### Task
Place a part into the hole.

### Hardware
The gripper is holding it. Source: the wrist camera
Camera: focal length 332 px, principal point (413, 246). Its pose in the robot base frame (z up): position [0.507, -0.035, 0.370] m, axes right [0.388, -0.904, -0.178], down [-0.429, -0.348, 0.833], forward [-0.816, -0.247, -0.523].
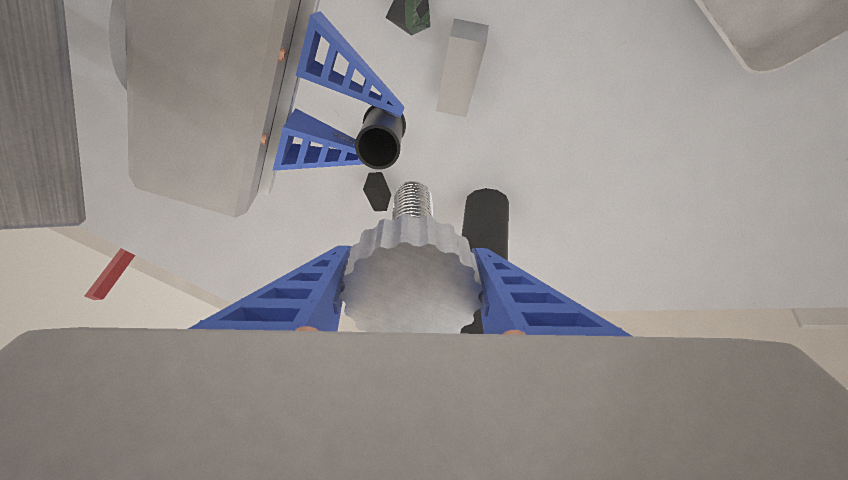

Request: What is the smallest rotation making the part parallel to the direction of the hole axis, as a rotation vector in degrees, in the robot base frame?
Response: [0, 0, 0]

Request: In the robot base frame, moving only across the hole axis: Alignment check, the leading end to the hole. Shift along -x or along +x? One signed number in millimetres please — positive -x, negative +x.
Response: -8

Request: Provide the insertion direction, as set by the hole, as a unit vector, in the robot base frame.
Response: [-0.42, -0.01, -0.91]

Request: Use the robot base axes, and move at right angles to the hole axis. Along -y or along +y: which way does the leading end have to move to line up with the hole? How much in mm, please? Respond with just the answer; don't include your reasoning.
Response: +y, 21 mm

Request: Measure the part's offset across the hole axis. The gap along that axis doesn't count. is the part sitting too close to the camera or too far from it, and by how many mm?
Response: too far from the camera, 15 mm

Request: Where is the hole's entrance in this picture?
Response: (377, 147)

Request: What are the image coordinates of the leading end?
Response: (413, 197)

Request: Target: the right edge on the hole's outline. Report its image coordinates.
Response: (396, 151)

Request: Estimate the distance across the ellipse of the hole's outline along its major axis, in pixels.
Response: 40 px

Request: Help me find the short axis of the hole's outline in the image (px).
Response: 37 px

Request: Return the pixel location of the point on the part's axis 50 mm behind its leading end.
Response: (411, 271)

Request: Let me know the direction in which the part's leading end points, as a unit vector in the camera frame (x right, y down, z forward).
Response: [0.01, -0.57, 0.82]

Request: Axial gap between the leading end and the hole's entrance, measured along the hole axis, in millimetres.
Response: 12 mm
